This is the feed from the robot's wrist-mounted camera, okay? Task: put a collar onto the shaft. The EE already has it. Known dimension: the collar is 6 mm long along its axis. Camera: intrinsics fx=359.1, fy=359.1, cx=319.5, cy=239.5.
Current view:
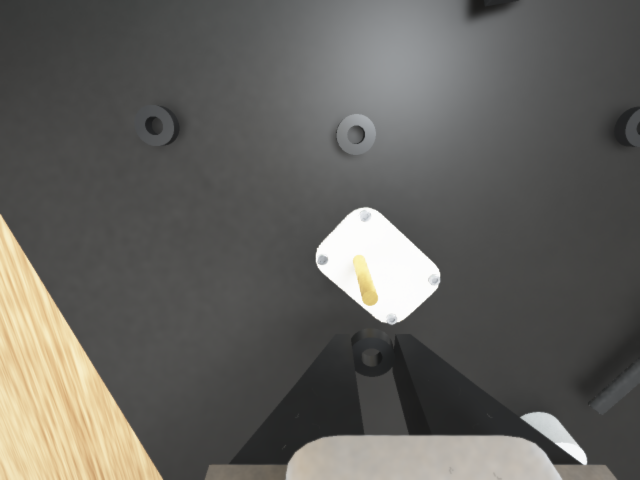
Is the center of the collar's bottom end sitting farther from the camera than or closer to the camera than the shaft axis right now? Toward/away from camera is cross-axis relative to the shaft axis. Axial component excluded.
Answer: Farther
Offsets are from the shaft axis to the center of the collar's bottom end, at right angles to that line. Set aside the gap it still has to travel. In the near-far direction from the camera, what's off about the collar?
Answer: It's too far from the camera.
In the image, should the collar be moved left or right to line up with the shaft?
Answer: Right
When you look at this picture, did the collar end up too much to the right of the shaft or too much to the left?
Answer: left
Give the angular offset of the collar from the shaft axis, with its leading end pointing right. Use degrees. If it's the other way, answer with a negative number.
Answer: 4
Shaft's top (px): (370, 298)
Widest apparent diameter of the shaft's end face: 17 px
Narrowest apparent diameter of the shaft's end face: 15 px
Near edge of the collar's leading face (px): (365, 328)
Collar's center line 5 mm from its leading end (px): (371, 355)
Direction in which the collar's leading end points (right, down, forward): [0.07, -0.30, 0.95]
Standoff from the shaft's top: 3 mm
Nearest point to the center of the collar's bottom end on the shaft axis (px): (371, 302)
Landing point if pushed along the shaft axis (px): (369, 343)
